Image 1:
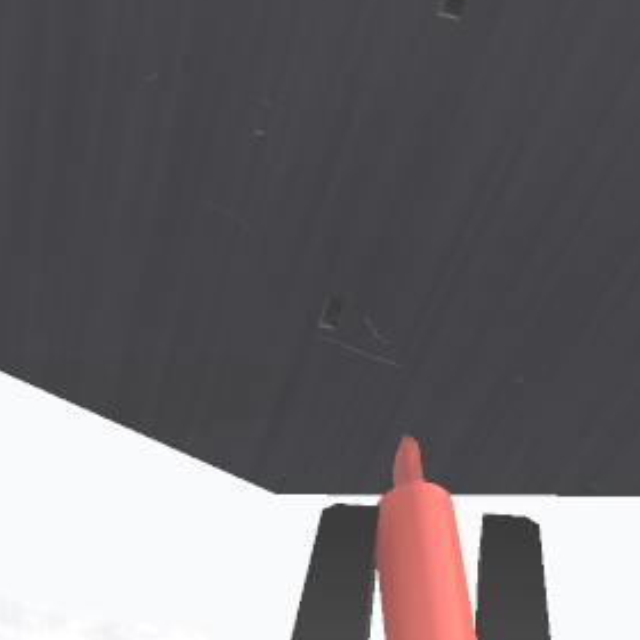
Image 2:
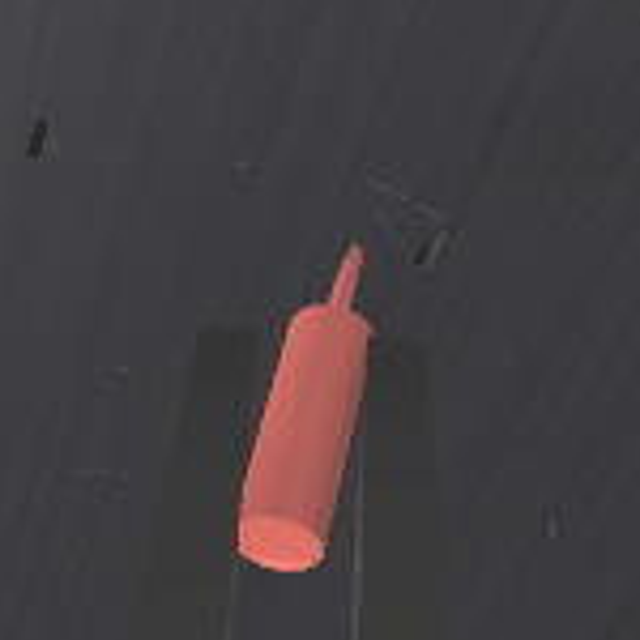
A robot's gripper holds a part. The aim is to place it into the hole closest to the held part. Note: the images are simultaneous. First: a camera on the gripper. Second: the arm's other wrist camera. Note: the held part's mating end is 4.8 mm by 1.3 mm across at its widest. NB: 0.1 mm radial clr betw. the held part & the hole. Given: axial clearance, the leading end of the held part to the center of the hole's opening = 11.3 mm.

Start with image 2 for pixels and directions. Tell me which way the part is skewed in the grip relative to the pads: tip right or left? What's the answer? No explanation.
Right

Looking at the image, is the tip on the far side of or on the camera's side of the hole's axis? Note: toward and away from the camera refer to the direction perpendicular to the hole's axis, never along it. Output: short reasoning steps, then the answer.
Image 2: tip at [352, 254], hole at [428, 248]
Image 1: tip at [403, 445], hole at [331, 313]
Let g be the gap along the axis, d the offset away from image 2's camera, and s the offset to the right in image 2
s ≈ -7.8 mm
In image 2 it looks 0.3 mm out along the axis: 0.6 g + 0.8 d + 0.03 s = 0.3
In image 1 it looks 12.6 mm out along the axis: 0.79 g - 0.6 d + 0.13 s = 12.6
Solving: g = 11.3 mm, d = -7.8 mm
Final answer: Camera's side

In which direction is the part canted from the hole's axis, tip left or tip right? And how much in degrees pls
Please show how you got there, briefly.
Tip at [352, 254]
30 mm back along its center line: [282, 522]
If it were straight, that would be at [347, 478]
The difference has a component of 69.2 px left
At about 12.0 px/mm, that's 69.2 / 12.0 = 5.8 mm
Its rear end leans asin(5.8 / 30) = 11° that way, so its tip points right
Final answer: Right, 11°

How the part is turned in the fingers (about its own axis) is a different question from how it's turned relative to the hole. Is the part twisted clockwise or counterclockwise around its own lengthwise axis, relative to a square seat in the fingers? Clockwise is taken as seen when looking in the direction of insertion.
Clockwise

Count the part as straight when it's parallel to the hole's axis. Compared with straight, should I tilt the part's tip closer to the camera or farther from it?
Farther from the camera.

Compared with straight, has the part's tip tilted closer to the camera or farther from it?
Closer to the camera.
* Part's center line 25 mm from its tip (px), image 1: [430, 635]
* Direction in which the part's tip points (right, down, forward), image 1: [-0.12, -0.64, 0.76]
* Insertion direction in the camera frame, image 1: [0.06, -0.80, 0.59]
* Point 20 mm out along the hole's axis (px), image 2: [434, 373]
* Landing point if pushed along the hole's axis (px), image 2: [353, 190]
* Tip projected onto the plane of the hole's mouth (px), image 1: [411, 359]
